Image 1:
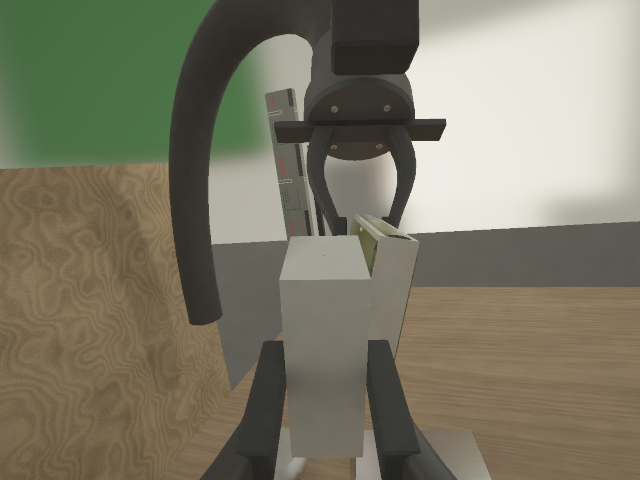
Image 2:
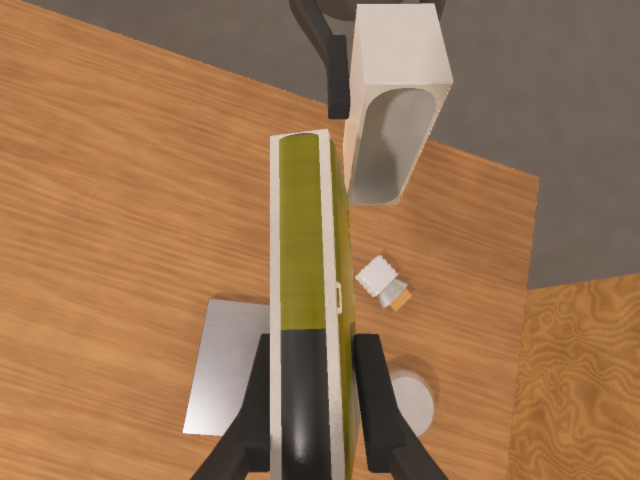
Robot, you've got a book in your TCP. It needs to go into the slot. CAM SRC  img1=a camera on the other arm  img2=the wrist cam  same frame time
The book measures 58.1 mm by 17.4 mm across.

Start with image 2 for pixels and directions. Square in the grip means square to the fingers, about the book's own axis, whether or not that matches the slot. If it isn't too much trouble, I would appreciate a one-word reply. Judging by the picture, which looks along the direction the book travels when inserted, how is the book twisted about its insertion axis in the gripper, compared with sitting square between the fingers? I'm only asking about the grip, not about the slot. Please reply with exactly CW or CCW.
CCW
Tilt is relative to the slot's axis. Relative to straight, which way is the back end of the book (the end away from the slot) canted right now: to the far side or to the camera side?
Far side
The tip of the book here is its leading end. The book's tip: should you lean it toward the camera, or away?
away
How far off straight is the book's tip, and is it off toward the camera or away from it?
11°, toward the camera
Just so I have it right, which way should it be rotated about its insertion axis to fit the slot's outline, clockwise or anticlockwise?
Clockwise
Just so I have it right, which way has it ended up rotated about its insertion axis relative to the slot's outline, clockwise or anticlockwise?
Anticlockwise
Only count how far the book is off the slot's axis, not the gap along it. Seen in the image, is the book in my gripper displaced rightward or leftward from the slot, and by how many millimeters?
Leftward, 23.5 mm
